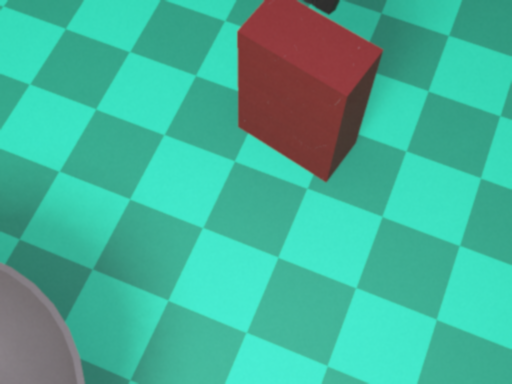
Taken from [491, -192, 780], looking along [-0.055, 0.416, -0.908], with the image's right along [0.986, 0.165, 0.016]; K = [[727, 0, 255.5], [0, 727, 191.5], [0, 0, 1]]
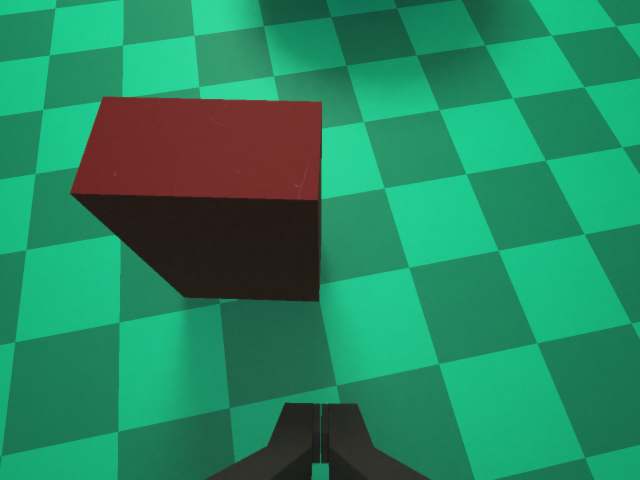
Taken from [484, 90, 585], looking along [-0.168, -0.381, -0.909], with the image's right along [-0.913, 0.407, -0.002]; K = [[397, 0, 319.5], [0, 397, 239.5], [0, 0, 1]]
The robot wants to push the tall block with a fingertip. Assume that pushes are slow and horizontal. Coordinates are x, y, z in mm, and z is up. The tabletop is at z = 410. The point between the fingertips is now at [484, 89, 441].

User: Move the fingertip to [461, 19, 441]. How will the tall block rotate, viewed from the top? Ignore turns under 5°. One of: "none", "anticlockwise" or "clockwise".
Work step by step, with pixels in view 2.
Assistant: The push goes from [320, 417] to [301, 222].
In view 2, it goes mostly up.
The center of mass is at [236, 223]. Projected to the push's height, it's at [243, 239].
The push's line passes right of the center of mass.
Pushing up, right of the center of mass, turns it counterclockwise.
Answer: anticlockwise
